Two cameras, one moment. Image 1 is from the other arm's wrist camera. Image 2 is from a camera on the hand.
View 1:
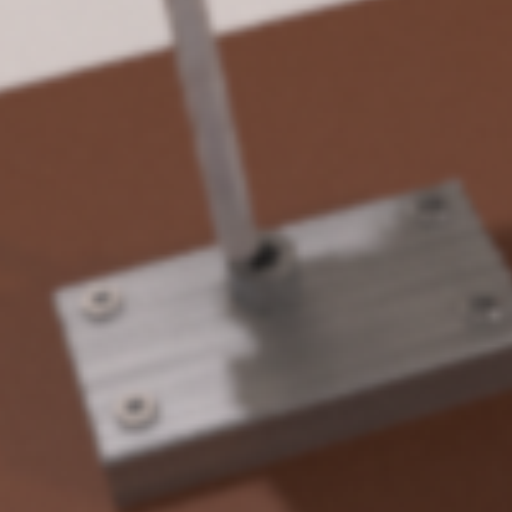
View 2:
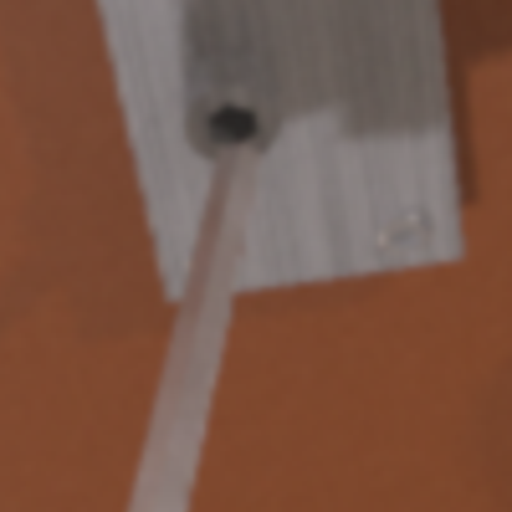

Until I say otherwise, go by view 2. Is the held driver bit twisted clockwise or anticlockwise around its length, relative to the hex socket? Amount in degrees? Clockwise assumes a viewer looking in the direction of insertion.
Unclear from this view: probably between 23 degrees clockwise and 7 degrees anticlockwise. I'd look again from closer, or from another side.

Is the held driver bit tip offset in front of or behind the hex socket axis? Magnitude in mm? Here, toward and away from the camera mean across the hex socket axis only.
2.4 mm behind

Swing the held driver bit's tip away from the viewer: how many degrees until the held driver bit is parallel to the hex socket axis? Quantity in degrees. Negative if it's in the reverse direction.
1

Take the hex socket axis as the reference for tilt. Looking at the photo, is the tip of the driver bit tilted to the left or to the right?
To the right.

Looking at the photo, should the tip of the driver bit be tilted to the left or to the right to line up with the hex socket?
To the left.
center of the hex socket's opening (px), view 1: (261, 256)
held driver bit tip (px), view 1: (240, 252)
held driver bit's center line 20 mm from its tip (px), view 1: (207, 103)
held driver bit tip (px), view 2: (240, 159)
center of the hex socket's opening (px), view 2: (231, 125)
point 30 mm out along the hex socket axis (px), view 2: (247, 354)
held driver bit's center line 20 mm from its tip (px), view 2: (204, 311)
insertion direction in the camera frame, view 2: [0.00, -0.70, 0.71]
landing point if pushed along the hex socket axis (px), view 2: (239, 147)
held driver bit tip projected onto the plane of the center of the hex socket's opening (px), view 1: (242, 263)

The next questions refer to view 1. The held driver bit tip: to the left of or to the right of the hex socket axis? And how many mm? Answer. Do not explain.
2.4 mm left
